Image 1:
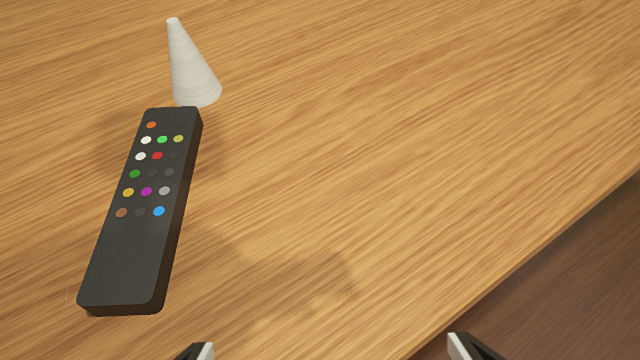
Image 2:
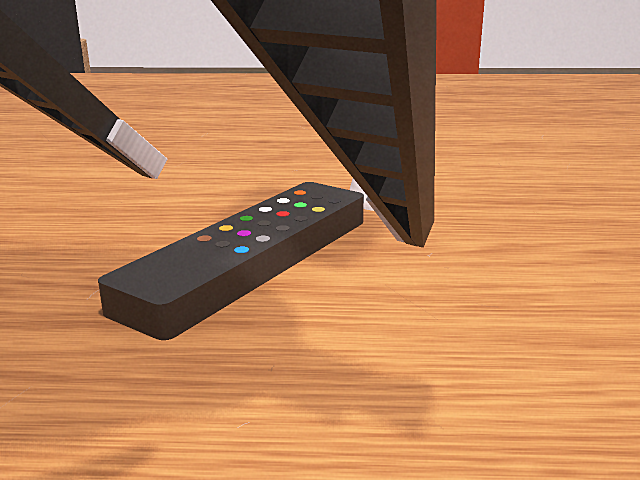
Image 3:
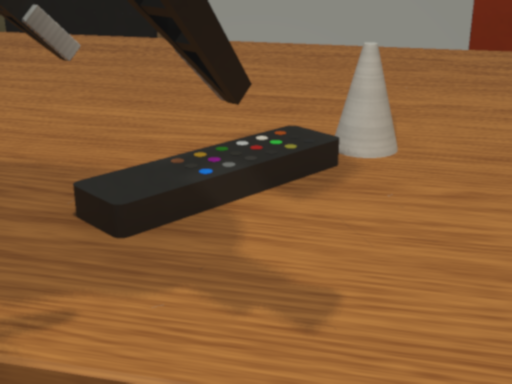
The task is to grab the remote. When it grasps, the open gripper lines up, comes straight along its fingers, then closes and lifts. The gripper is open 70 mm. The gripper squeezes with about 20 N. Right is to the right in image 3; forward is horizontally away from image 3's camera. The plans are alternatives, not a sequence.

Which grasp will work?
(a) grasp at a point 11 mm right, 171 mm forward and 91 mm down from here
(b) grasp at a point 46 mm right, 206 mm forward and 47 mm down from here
(a)

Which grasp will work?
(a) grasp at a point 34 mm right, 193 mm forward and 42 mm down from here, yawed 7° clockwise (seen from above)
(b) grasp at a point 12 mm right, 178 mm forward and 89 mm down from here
(b)

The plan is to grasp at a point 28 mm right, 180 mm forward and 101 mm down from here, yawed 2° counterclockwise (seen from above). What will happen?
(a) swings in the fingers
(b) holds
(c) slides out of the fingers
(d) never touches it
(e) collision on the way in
e
